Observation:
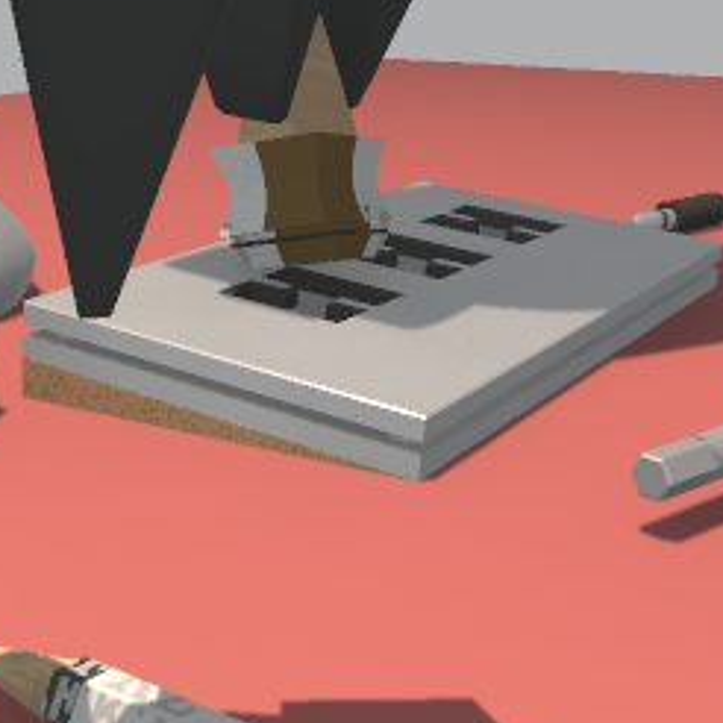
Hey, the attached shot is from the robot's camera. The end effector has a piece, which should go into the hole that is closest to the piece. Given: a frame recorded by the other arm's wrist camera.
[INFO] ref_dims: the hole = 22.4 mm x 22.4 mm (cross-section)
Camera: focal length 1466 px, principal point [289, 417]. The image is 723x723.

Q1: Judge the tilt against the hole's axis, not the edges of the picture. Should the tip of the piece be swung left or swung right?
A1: It should be swung left.
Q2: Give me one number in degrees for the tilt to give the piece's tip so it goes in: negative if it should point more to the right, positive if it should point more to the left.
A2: +11°
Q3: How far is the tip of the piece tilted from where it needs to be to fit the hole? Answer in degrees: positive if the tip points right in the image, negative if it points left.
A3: +11°
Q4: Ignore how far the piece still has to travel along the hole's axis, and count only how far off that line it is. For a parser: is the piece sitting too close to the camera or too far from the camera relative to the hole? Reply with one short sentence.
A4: It is too far from the camera.
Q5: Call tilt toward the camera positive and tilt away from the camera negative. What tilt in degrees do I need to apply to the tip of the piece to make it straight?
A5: -16°
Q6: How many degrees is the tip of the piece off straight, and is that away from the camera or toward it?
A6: 16°, toward the camera
